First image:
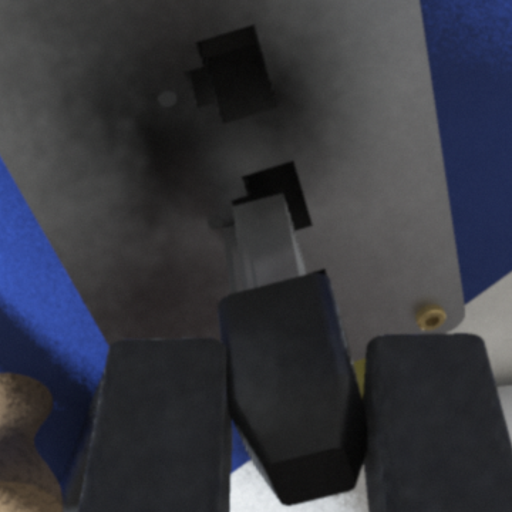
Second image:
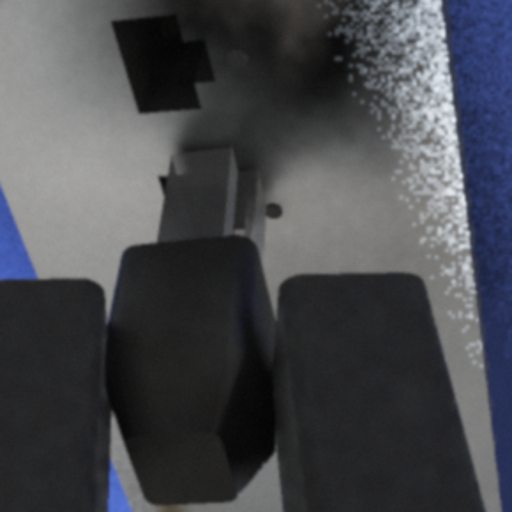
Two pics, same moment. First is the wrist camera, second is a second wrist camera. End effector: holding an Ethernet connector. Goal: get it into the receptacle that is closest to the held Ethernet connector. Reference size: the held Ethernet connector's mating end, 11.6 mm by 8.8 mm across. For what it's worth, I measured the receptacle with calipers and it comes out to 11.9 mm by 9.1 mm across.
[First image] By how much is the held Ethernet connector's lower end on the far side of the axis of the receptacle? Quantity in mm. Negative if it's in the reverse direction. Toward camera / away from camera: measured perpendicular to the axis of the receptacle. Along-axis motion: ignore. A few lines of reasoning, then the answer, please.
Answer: The first image: tip at (267, 229), receptacle at (278, 201)
The second image: tip at (212, 191), receptacle at (199, 214)
Let g be the gap along the axis, d the offset away from the first image's camera, and s the offset to the right in the first image
s ≈ -2.3 mm
In the first image it looks 3.0 mm out along the axis: 0.68 g + 0.74 d + 0.01 s = 3.0
In the second image it looks -2.7 mm out along the axis: 0.7 g - 0.68 d + 0.23 s = -2.7
Solving: g = 0.5 mm, d = 3.7 mm
Final answer: 3.7
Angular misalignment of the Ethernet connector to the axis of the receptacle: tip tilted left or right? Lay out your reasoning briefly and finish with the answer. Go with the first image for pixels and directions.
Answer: Tip at (267, 229)
30 mm back along its center line: (303, 433)
If it were straight, that would be at (320, 424)
The difference has a component of 18.6 px left
At about 9.62 px/mm, that's 18.6 / 9.62 = 1.9 mm
Its back end leans asin(1.9 / 30) = 4° that way, so its tip points right
Final answer: Right
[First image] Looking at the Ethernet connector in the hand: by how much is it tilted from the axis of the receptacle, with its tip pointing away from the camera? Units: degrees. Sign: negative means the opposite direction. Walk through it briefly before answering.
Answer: If it were straight, the Ethernet connector would be seen about 44° from end-on
It's seen about 46° from end-on
Its back end leans 46 - 44 = 2° farther from the camera, so its tip points closer to the camera
Final answer: -2
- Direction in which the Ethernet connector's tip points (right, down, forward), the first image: [-0.13, -0.62, 0.77]
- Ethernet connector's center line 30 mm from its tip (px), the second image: (187, 419)
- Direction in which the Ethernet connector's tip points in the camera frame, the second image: [0.11, -0.52, 0.85]
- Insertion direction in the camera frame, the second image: [0.17, -0.55, 0.82]
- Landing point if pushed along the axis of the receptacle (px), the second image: (213, 188)
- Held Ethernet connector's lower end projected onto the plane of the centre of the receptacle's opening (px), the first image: (267, 226)
